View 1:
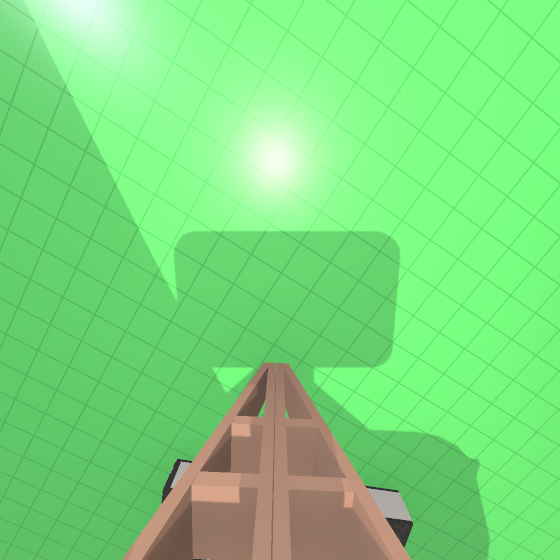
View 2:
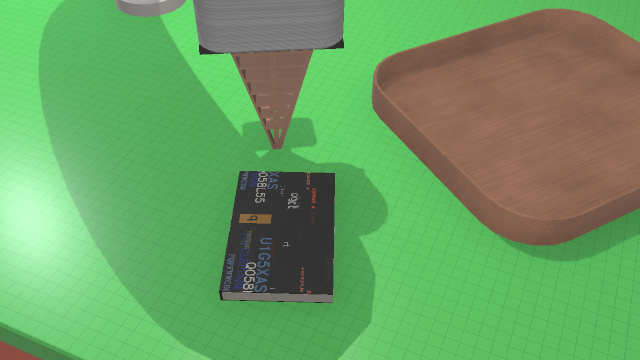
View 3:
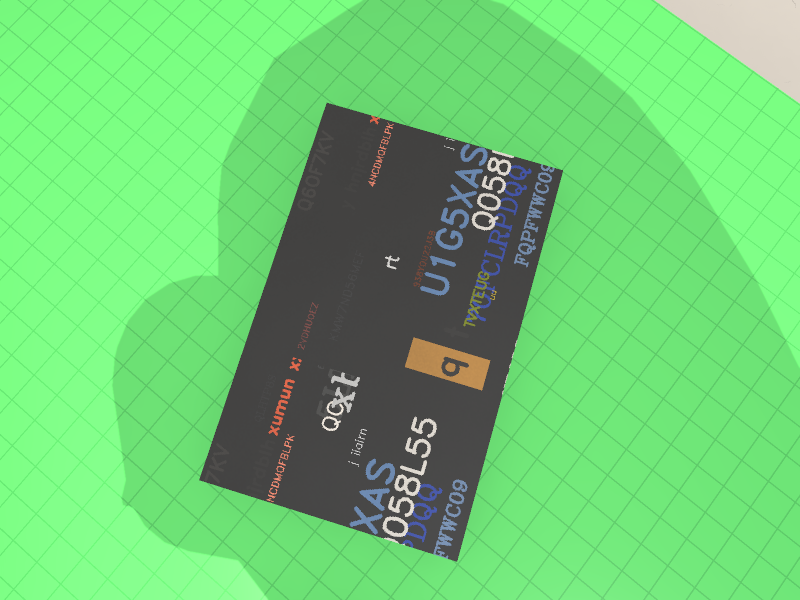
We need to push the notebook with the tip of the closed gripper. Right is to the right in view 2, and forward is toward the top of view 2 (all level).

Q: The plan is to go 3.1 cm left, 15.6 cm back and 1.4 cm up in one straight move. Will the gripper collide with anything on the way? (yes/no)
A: yes
